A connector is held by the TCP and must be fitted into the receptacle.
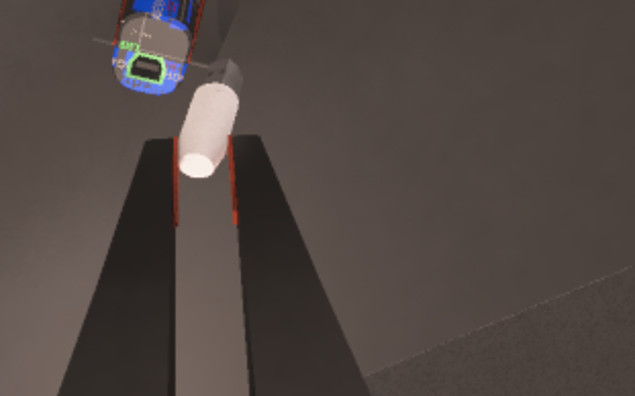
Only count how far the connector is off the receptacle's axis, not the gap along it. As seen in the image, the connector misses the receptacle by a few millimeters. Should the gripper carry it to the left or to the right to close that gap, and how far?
To the left, 22 mm
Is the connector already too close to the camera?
Yes
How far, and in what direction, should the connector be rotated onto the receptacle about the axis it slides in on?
37 degrees clockwise
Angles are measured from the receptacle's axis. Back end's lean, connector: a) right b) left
b
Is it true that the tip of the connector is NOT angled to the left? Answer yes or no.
yes
